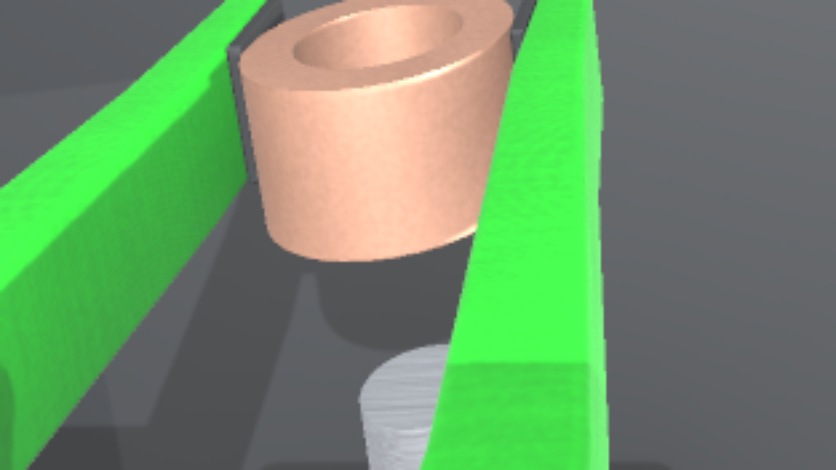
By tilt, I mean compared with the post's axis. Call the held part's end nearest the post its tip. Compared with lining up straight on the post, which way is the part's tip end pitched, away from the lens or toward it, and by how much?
Toward the lens, 3°
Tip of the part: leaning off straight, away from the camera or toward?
Toward
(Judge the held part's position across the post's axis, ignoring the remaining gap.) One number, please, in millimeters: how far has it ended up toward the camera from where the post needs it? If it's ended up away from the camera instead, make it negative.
-0.7 mm
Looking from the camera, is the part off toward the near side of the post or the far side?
Far side
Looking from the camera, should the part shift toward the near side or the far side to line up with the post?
Near side
